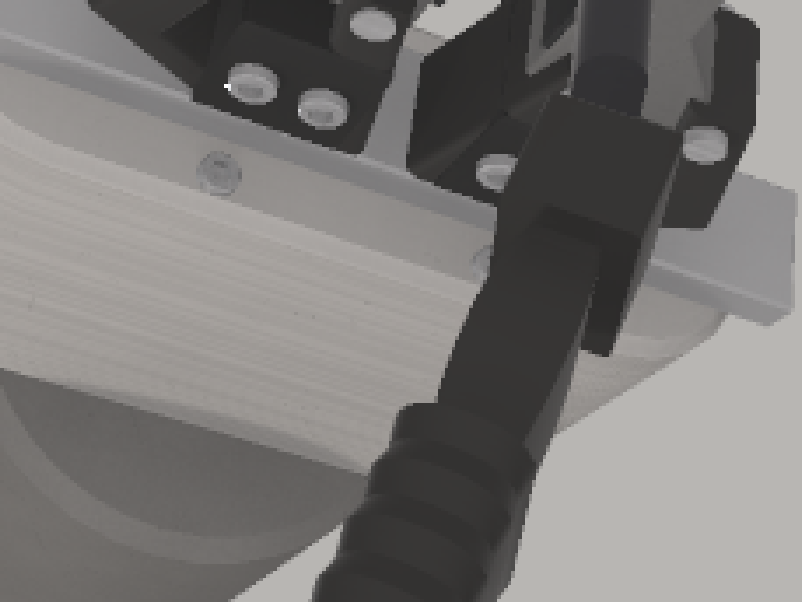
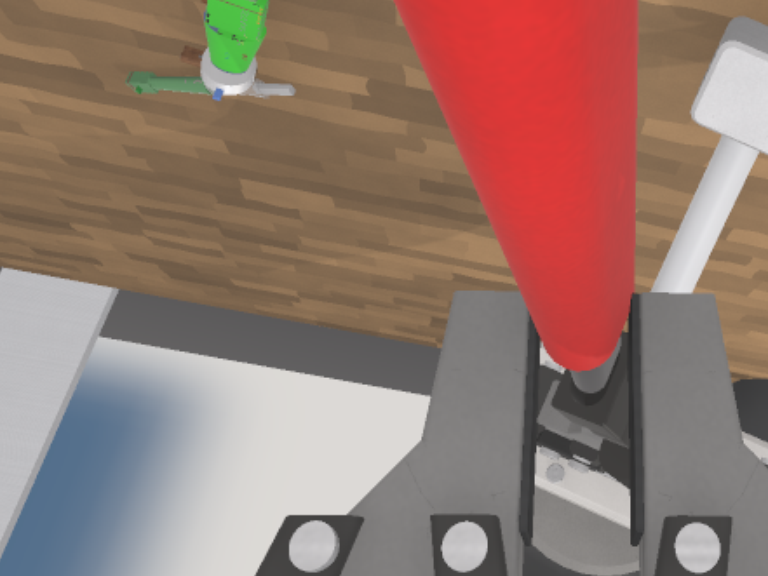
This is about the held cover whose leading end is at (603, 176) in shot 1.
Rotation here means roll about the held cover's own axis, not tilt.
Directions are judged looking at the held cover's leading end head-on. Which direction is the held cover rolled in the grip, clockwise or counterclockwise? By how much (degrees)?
0.2° clockwise
